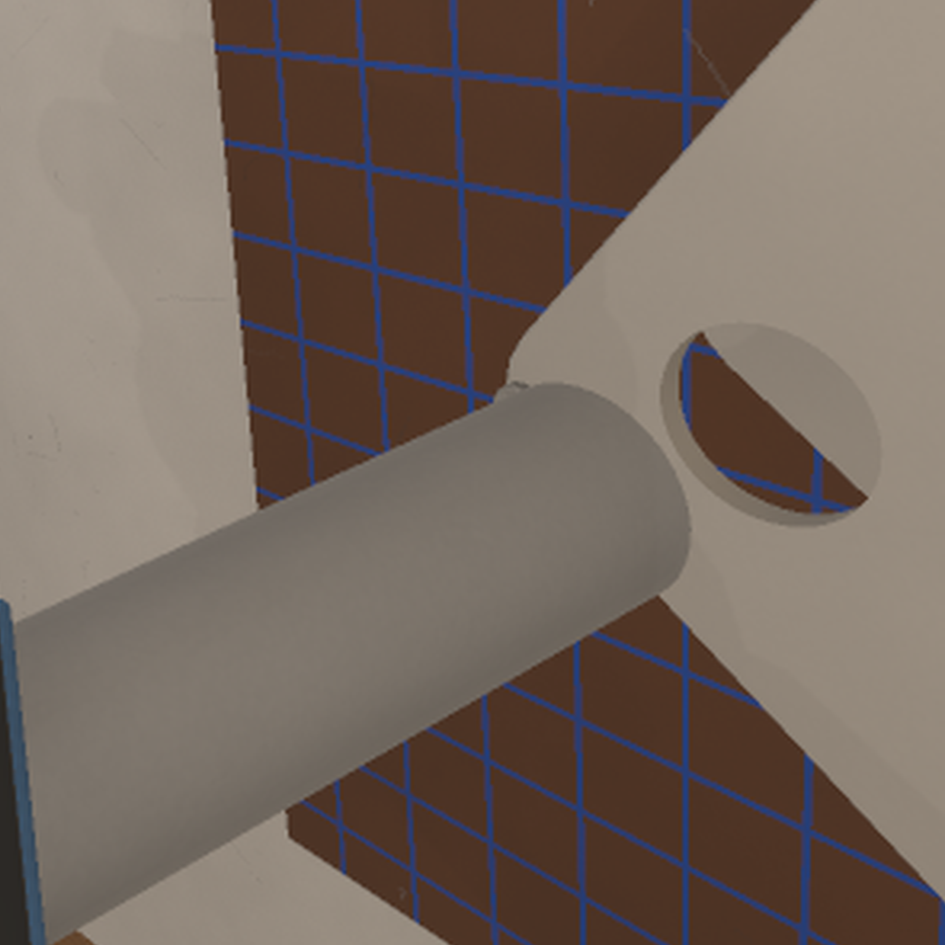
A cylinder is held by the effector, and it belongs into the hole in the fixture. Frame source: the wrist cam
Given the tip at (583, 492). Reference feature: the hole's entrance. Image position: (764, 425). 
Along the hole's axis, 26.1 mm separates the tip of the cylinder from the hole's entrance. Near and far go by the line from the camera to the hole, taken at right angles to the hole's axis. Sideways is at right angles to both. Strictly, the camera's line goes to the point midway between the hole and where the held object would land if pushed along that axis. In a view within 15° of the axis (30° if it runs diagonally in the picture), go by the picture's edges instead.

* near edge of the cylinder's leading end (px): (657, 443)
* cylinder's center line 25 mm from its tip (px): (403, 584)
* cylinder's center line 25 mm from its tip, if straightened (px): (417, 595)
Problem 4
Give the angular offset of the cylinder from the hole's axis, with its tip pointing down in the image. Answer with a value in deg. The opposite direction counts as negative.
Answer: 3
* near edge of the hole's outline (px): (847, 373)
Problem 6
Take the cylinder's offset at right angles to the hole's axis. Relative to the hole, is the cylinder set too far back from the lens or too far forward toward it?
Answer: Too far back from the lens, 1.2 mm.
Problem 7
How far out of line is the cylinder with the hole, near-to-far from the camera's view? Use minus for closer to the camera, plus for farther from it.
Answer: +1.2 mm
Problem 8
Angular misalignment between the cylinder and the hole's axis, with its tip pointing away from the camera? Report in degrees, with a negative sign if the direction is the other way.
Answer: -2
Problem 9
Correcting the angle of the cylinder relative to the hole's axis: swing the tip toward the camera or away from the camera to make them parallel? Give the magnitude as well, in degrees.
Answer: away, 2°
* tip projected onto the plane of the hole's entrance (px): (730, 400)
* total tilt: 4°
